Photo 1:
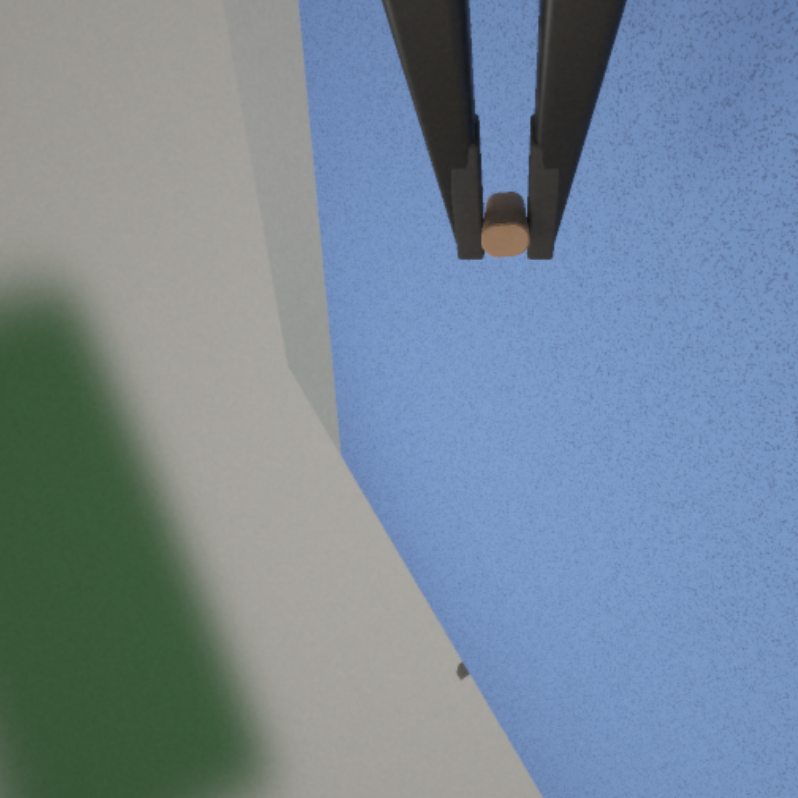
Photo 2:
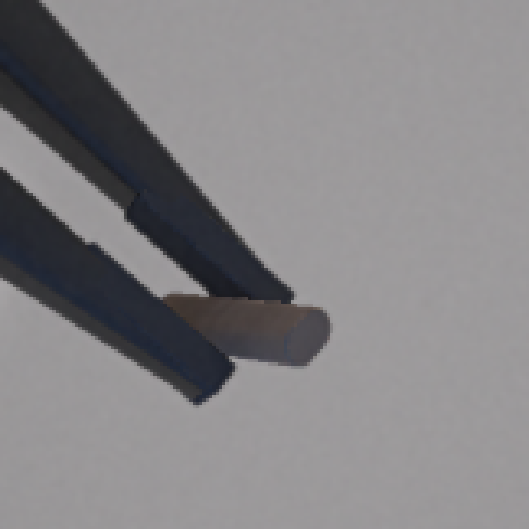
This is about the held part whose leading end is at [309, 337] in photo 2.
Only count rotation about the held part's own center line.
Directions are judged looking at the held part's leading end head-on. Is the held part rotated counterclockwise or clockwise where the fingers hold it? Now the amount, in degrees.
4° clockwise

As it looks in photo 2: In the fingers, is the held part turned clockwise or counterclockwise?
Clockwise

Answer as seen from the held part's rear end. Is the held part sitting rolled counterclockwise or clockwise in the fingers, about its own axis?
Counterclockwise
